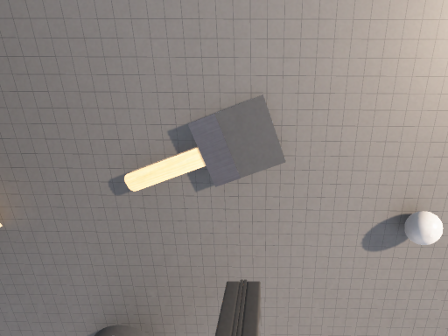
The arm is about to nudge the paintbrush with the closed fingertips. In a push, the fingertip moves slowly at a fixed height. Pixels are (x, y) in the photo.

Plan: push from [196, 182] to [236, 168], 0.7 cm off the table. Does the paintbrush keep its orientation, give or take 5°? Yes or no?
No

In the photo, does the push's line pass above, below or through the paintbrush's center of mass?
Below it
